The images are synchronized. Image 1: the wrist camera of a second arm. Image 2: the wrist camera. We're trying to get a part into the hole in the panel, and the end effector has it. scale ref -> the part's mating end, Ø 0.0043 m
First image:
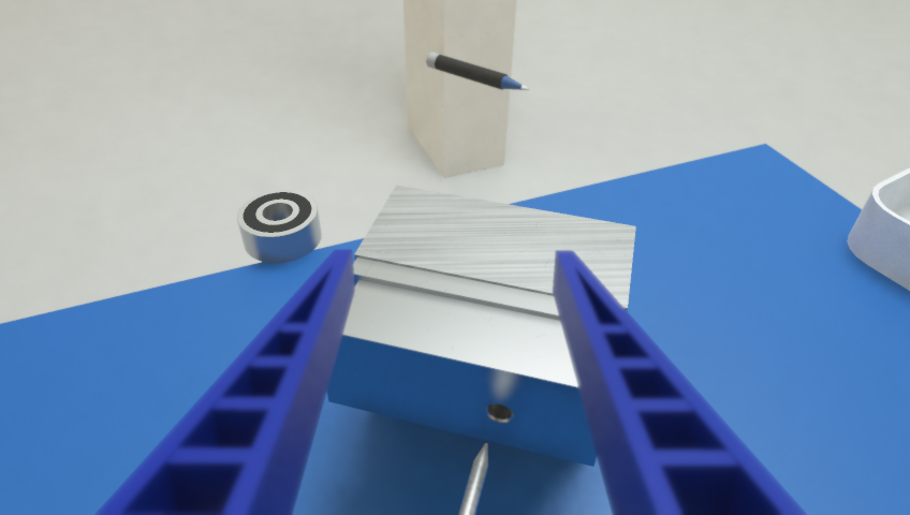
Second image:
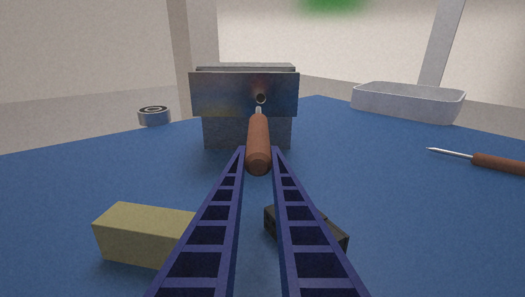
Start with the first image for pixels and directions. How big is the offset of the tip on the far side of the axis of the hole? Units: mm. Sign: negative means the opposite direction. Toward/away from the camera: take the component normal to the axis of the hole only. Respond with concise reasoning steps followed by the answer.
The first image: tip at [486, 443], hole at [499, 413]
The second image: tip at [258, 106], hole at [260, 98]
Let g be the gap along the axis, d the offset away from the first image's camera, and s the offset to the right in the first image
s ≈ -1.3 mm
In the first image it looks 9.1 mm out along the axis: 0.82 g + 0.58 d = 9.1
In the second image it looks 6.0 mm out along the axis: 0.22 g + 0.96 d + 0.14 s = 6.0
Solving: g = 7.8 mm, d = 4.7 mm
So: 4.7
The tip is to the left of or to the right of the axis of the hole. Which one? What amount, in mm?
Left, 1.3 mm
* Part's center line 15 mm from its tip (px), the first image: [473, 490]
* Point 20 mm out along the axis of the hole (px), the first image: [483, 473]
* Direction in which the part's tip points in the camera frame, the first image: [0.27, -0.63, 0.73]
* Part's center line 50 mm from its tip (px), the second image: [258, 129]
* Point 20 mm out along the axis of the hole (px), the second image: [260, 104]
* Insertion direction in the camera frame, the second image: [0.00, -0.42, 0.91]
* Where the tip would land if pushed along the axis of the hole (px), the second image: [258, 103]
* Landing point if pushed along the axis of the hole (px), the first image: [492, 420]
